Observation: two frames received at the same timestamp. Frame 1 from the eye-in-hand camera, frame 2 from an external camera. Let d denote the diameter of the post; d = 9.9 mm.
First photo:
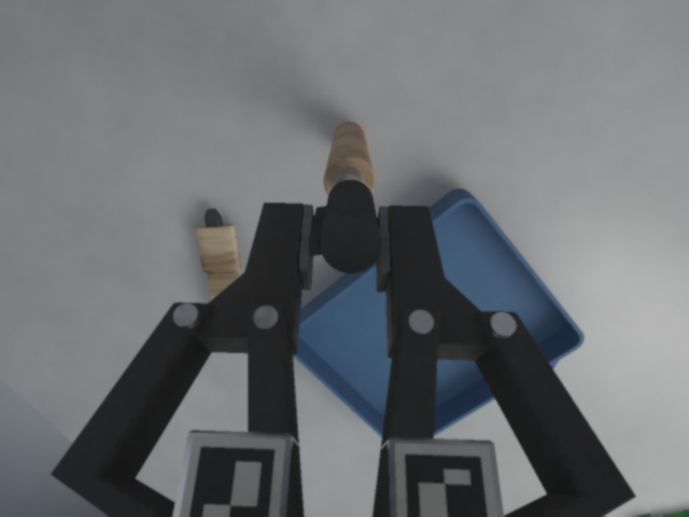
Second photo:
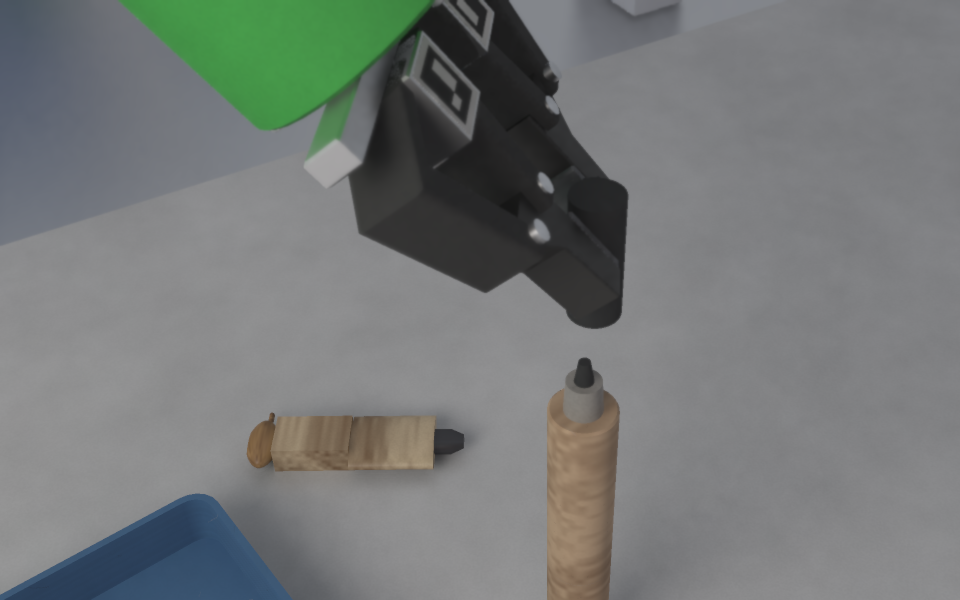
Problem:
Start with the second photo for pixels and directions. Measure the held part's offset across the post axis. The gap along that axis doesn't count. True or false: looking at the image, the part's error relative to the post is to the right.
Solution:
True

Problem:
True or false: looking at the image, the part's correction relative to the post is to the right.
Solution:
False

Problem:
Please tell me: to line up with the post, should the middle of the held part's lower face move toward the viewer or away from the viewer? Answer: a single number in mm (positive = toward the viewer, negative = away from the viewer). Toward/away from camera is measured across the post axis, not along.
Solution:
-0.2

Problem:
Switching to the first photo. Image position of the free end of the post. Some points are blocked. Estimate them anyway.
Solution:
(349, 193)

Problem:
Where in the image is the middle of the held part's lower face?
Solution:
(350, 202)

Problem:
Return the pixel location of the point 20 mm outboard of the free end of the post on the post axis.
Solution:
(349, 212)

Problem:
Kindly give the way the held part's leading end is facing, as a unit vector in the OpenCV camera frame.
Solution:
[0.03, -0.38, 0.93]

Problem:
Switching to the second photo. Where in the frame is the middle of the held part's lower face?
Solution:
(593, 311)

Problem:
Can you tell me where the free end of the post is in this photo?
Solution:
(584, 361)

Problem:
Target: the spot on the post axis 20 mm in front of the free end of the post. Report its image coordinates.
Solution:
(586, 296)

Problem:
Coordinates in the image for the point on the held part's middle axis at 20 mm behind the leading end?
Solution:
(596, 240)

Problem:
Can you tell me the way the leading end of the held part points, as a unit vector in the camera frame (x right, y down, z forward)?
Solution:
[0.04, 0.76, 0.65]

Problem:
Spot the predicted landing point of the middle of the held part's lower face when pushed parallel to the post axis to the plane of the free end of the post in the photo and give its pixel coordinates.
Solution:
(592, 362)

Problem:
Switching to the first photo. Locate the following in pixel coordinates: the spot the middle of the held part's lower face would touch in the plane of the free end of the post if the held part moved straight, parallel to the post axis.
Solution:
(350, 187)

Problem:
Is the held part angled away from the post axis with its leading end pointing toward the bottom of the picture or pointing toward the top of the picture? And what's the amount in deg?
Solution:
0°
